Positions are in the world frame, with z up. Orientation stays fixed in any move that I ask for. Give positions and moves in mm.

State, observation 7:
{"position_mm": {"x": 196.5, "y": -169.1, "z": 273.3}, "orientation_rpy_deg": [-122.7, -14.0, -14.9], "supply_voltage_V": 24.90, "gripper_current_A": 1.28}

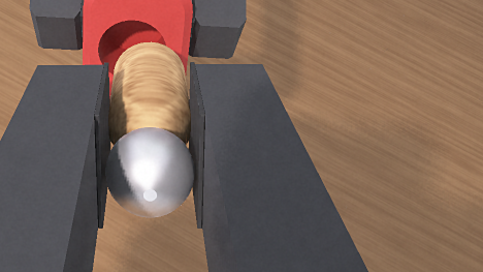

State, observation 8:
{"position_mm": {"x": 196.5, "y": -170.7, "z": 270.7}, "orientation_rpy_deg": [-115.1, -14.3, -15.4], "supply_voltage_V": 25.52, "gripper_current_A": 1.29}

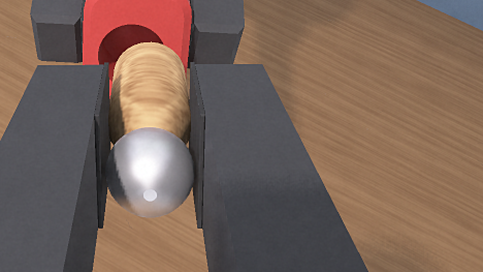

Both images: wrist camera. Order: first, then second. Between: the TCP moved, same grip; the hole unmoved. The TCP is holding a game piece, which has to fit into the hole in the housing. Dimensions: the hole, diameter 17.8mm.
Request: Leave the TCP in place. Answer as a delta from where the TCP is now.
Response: {"x": 0.0, "y": 0.0, "z": 0.0}
